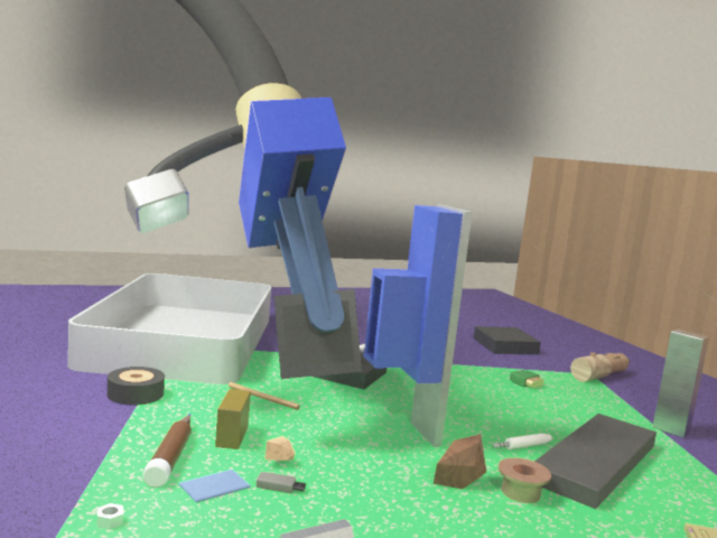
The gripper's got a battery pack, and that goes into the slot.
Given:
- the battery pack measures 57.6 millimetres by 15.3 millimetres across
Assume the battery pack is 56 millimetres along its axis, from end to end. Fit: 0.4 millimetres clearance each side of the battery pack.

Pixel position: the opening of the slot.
(373, 317)

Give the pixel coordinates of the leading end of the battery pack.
(357, 330)

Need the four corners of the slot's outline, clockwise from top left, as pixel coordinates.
(374, 275), (382, 280), (373, 360), (365, 353)

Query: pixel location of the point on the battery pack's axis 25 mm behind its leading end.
(322, 333)

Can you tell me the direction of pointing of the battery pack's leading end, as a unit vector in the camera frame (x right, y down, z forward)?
[0.99, -0.08, 0.09]

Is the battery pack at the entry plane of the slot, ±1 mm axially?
No

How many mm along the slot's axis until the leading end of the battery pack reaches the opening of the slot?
12 mm

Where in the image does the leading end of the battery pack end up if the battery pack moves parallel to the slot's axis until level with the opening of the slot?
(372, 330)

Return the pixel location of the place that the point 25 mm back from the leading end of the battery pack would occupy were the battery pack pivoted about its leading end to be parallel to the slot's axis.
(323, 330)

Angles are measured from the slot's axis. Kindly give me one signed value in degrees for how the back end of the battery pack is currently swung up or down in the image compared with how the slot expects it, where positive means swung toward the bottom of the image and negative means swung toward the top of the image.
+5.5°

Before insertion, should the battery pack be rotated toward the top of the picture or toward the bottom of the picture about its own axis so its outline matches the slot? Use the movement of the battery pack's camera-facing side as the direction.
Down

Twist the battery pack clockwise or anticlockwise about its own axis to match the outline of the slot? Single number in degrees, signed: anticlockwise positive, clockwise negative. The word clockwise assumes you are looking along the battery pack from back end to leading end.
-18.2

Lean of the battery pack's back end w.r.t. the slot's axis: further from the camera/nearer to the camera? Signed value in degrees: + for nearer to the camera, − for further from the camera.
-15.2

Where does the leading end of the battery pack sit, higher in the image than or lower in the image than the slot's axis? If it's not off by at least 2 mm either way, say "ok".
Lower

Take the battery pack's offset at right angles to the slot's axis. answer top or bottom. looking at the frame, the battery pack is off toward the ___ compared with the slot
bottom

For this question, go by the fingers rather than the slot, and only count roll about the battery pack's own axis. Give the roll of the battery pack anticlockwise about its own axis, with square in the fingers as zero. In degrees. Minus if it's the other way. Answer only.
-21.3
